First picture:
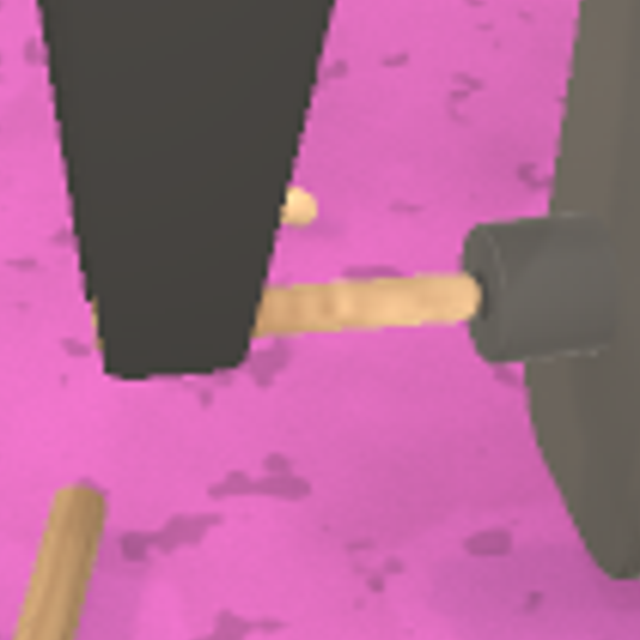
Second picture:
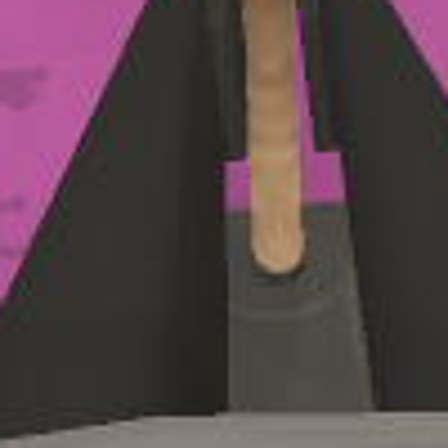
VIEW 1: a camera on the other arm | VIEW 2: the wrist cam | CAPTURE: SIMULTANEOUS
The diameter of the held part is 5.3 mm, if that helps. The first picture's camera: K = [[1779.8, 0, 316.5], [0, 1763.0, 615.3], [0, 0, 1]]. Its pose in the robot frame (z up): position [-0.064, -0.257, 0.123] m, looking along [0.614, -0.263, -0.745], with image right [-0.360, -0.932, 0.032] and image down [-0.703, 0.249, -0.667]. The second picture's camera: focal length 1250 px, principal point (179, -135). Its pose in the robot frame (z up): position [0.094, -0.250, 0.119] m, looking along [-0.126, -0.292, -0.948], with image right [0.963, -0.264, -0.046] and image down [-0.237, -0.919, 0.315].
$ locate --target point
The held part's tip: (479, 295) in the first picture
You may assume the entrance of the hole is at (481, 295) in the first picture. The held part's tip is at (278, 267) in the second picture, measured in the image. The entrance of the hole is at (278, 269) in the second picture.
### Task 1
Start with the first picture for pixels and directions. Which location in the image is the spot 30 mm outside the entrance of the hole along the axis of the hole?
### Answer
(216, 330)

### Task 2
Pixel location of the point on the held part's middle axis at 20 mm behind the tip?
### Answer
(302, 309)

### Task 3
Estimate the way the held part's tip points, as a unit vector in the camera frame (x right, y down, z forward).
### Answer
[0.99, -0.10, 0.13]

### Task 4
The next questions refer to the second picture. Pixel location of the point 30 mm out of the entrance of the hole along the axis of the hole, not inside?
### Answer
(244, 27)

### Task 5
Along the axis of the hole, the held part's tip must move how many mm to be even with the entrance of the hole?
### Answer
0.2 mm

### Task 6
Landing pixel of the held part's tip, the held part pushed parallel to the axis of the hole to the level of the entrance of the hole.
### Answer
(278, 269)

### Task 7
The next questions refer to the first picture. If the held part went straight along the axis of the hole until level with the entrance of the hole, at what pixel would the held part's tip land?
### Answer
(481, 295)

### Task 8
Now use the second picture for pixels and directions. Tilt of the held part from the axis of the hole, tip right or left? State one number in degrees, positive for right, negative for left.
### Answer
-5

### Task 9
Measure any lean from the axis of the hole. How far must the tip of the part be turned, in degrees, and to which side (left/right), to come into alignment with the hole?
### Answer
5 degrees, right

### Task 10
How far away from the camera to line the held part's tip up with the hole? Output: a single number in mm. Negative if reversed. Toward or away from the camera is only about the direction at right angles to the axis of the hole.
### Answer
0.0

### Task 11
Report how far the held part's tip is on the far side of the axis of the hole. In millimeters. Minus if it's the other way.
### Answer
0.0

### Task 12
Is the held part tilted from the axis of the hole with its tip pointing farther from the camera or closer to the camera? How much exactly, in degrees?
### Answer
0 deg

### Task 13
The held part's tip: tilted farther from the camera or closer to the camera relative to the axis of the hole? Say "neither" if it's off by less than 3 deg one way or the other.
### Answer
neither

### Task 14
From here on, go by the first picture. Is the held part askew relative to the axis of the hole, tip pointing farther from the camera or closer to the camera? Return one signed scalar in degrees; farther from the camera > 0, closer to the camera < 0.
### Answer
-4

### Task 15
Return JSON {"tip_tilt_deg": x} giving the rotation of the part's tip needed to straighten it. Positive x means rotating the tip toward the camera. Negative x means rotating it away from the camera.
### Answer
{"tip_tilt_deg": -4}
